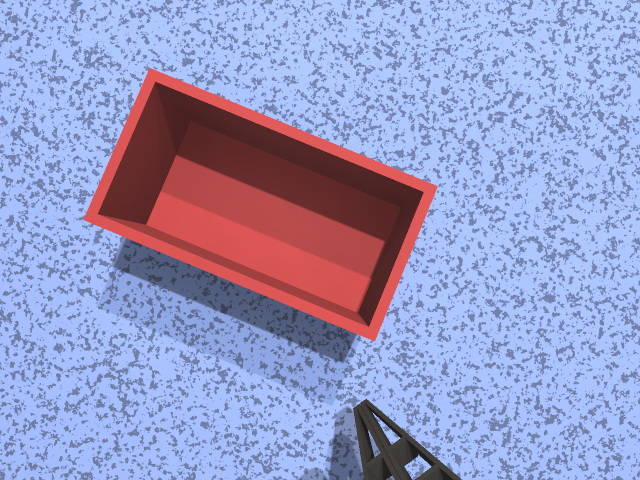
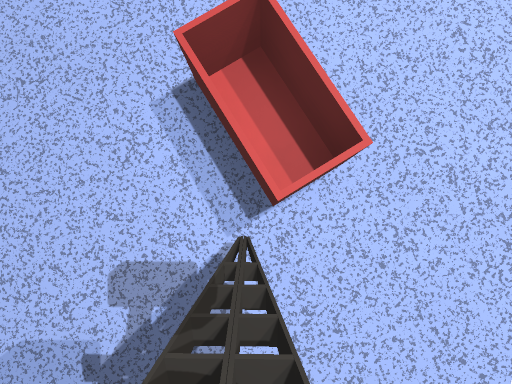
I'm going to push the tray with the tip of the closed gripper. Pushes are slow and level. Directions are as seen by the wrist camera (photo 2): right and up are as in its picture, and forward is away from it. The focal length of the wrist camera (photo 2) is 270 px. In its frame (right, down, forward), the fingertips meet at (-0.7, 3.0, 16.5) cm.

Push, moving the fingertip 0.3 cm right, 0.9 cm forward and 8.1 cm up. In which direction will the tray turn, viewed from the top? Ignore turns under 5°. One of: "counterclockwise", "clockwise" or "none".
none

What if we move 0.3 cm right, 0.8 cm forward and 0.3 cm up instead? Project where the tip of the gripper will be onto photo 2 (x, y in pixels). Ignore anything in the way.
(248, 234)

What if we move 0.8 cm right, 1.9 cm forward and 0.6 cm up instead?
(257, 227)

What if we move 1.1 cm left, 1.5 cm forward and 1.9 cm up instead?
(228, 208)

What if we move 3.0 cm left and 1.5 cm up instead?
(194, 216)

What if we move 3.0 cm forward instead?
(245, 233)

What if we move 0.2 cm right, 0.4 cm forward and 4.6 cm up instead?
(247, 166)
